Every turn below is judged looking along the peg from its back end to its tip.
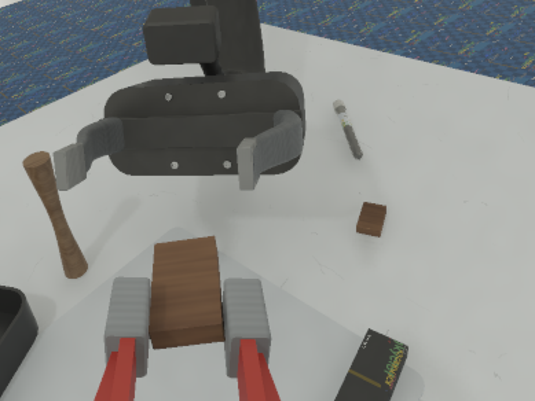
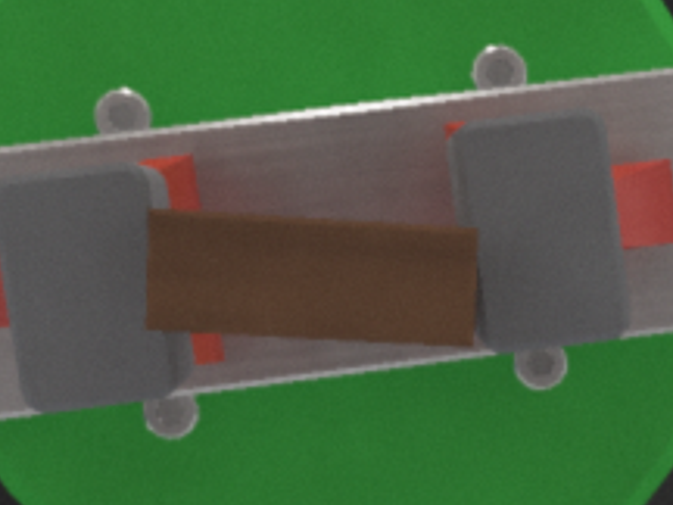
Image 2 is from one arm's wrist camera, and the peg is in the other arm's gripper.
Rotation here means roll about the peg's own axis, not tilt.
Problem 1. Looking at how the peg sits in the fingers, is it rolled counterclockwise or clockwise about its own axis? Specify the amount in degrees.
10° counterclockwise
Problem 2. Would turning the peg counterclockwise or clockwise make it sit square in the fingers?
clockwise
